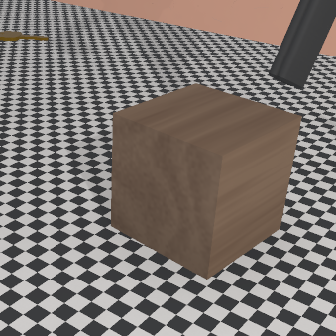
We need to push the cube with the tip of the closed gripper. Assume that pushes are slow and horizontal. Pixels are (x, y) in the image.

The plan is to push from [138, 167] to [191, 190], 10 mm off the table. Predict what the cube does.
It slides, and turns clockwise by about 15° (seen from above).
